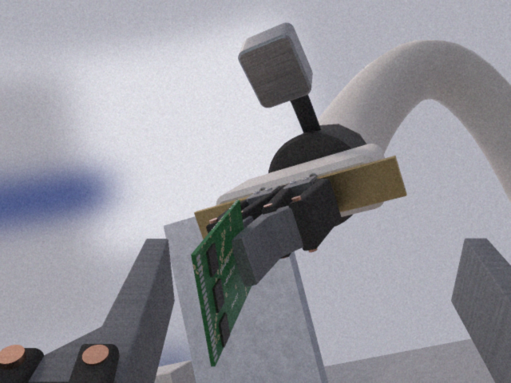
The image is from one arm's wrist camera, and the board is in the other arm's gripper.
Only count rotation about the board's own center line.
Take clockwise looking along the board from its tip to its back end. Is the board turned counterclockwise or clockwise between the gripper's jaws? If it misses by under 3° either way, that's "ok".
Clockwise

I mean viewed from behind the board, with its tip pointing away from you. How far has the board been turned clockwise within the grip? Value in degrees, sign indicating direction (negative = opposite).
-12.3

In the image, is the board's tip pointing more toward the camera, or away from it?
Toward

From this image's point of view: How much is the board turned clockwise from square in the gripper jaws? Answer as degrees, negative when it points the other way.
12.3

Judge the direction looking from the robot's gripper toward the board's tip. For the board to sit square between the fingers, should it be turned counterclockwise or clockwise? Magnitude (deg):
Clockwise, 12.3°
